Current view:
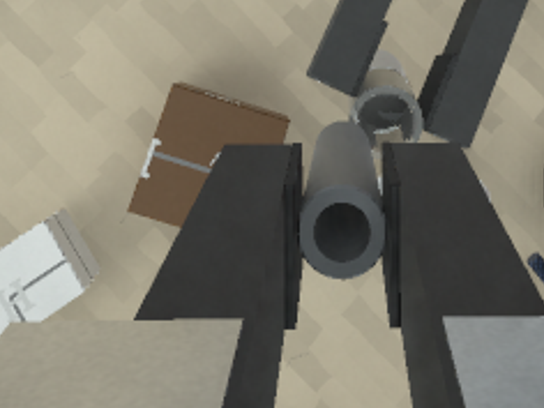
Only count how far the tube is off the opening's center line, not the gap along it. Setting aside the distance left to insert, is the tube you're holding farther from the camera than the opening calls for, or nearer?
Farther
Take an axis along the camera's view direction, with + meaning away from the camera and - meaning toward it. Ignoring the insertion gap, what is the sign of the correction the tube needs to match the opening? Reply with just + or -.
-
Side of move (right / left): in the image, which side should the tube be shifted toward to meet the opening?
Right
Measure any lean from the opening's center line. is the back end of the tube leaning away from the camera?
no
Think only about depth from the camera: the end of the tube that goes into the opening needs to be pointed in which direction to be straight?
Toward the camera
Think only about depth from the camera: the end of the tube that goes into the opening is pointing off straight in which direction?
Away from the camera
